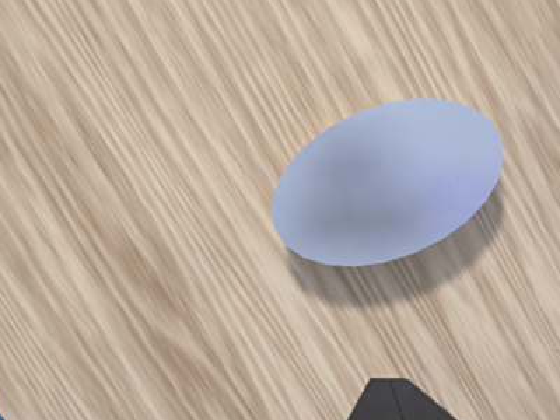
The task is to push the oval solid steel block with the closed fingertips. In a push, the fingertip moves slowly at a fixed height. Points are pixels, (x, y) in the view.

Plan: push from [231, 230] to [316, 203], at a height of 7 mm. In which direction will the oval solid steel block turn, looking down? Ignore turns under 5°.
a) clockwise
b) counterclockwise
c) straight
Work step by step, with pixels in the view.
In the view, it goes mostly right.
The center of mass is at [384, 182].
The push's line passes through the center of mass.
Pushing right, through the center of mass, slides it with almost no turn.
Answer: c
